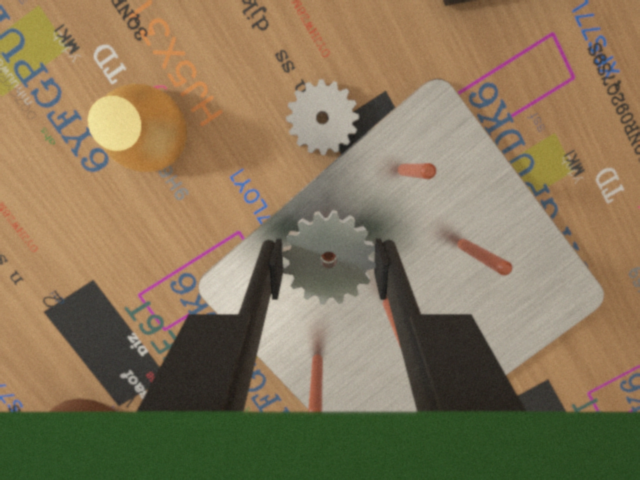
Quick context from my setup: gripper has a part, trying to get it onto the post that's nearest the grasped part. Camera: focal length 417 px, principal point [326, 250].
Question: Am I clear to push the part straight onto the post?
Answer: Yes. It's lined up and straight, so slide it straight on.

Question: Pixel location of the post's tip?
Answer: [328, 255]

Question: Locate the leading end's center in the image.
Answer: [328, 255]

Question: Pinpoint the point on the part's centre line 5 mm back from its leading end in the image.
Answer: [328, 258]

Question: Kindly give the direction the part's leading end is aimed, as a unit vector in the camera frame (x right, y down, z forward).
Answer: [0.00, -0.20, 0.98]

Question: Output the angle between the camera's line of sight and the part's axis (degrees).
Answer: 12

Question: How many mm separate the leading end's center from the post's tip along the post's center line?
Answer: Hard to tell from nearly end-on: roughly 0 to 11 mm. A side view would help.

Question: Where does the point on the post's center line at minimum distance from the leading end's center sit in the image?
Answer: [328, 255]

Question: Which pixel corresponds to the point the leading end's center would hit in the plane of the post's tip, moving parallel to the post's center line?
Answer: [328, 255]
